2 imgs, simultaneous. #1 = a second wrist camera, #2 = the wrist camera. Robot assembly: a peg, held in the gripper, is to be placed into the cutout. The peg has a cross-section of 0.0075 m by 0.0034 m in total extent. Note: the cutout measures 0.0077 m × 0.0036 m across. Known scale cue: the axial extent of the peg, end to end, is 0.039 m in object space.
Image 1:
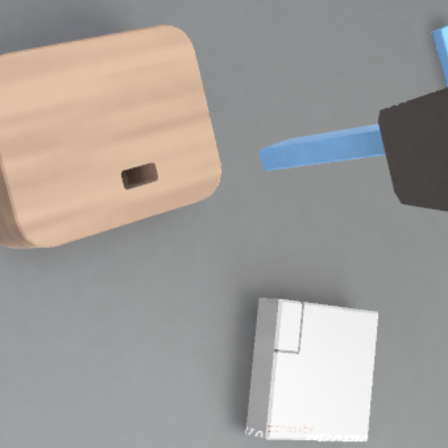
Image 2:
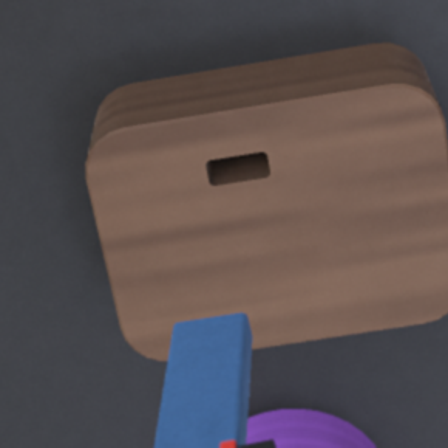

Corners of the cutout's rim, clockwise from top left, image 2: (204, 160), (266, 150), (271, 177), (209, 186)
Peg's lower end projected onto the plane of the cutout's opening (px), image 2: (213, 172)

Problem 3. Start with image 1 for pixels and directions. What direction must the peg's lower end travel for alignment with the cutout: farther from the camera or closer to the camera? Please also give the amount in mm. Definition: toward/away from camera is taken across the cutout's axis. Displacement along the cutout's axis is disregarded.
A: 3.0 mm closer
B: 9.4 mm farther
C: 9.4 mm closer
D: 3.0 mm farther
A

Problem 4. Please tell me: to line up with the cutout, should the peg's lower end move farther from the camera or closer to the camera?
Closer
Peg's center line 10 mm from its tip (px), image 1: (327, 147)
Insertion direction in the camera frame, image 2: [0.01, -0.32, 0.95]

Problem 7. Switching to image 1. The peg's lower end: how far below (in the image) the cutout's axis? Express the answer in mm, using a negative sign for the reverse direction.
-0.2
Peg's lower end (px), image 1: (278, 154)
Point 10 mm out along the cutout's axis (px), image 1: (170, 171)
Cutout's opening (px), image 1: (139, 175)
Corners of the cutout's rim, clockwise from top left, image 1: (119, 171), (154, 161), (159, 180), (124, 190)
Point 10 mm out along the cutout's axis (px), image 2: (239, 207)
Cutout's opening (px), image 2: (238, 169)

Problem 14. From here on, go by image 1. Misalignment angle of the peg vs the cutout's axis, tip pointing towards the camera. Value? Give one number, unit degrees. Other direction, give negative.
3
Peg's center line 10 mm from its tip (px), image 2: (206, 394)
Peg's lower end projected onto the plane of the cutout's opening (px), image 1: (153, 172)
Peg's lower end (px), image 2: (212, 332)
